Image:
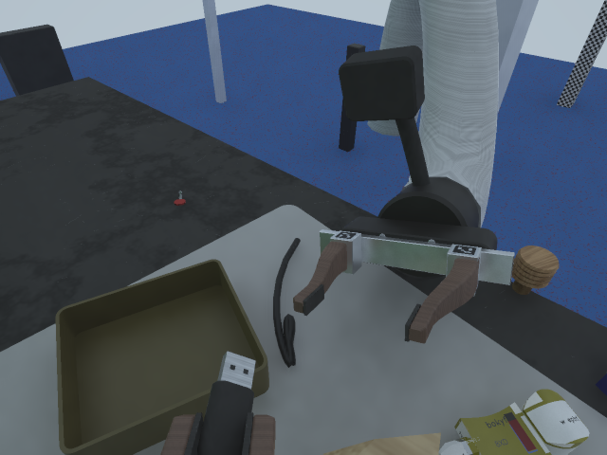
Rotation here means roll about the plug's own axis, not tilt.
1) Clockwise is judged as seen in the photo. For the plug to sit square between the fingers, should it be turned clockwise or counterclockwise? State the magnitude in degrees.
counterclockwise, 29°
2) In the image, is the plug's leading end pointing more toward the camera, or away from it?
away
